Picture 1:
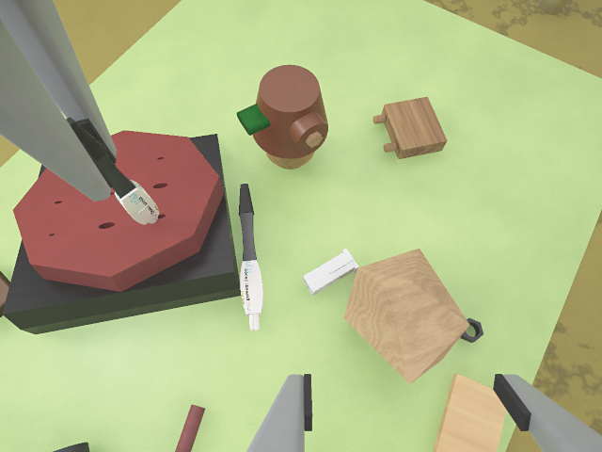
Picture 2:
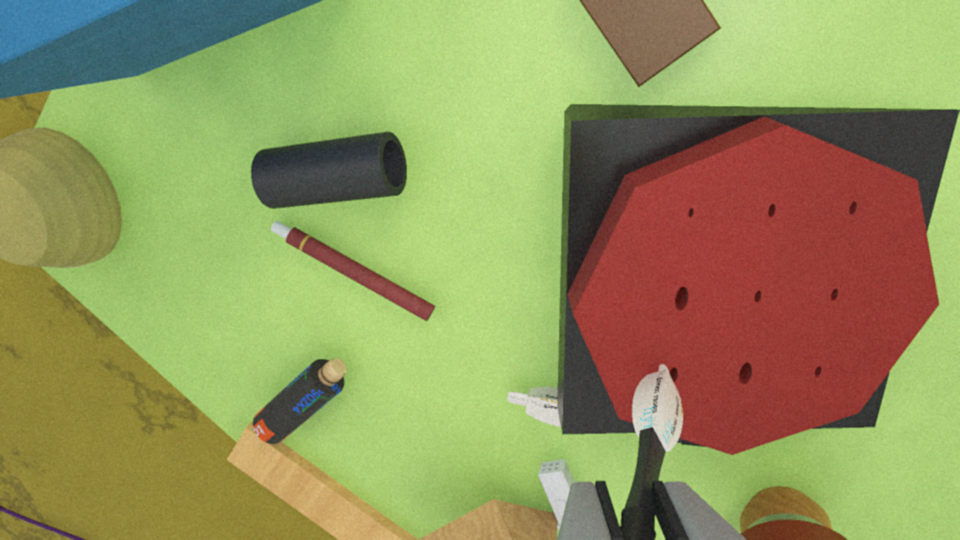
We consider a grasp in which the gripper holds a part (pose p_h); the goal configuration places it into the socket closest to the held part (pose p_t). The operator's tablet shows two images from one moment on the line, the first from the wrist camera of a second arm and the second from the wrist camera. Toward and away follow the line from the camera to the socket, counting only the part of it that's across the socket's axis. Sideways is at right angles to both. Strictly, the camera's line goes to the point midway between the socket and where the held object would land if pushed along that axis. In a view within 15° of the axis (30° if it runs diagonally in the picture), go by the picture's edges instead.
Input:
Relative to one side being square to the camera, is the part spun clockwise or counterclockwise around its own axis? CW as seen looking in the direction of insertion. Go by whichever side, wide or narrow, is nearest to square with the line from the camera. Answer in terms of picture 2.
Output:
Counterclockwise
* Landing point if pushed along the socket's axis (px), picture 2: (664, 368)
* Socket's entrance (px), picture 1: (160, 216)
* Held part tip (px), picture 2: (664, 369)
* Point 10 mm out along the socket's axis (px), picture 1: (153, 201)

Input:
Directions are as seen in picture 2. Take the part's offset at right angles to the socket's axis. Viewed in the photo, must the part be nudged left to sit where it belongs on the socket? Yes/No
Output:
No

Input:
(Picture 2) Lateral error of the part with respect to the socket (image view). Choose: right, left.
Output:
Left
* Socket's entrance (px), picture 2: (673, 375)
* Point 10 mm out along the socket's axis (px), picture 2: (683, 396)

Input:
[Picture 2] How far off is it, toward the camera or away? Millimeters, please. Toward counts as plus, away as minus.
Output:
+3 mm

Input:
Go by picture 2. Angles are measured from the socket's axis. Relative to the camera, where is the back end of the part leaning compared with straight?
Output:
Toward the camera
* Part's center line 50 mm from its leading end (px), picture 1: (108, 170)

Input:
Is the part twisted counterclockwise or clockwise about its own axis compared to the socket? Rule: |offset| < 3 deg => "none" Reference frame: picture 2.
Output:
Counterclockwise

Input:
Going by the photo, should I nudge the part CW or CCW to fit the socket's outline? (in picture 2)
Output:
Nudge it 29° CW.
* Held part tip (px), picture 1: (154, 221)
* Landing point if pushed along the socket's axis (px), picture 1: (154, 221)
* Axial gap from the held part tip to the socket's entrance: 1 mm
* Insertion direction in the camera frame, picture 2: [0.00, -0.40, 0.92]
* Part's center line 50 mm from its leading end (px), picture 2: (644, 487)

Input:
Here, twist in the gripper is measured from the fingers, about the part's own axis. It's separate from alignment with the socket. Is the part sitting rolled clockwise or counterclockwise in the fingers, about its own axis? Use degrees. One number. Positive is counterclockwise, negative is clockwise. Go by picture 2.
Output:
31

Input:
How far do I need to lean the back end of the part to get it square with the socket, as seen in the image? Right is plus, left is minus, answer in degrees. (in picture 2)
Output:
17°

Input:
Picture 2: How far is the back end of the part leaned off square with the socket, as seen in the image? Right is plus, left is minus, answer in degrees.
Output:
-17°
